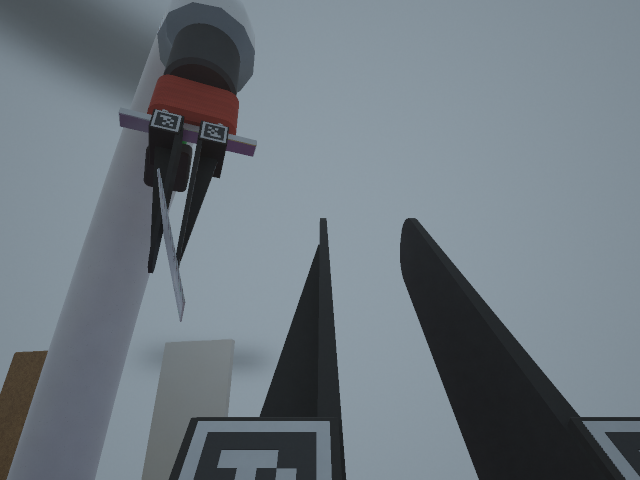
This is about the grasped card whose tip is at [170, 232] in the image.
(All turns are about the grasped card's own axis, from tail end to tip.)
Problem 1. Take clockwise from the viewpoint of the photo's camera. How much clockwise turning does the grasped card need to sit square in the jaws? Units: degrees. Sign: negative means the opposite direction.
19

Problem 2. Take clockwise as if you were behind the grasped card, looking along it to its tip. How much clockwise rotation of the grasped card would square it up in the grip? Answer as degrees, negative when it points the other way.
-19

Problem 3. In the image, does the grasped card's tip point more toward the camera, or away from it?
Toward

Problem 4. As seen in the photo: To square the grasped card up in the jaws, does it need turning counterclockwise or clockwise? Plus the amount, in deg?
19° clockwise
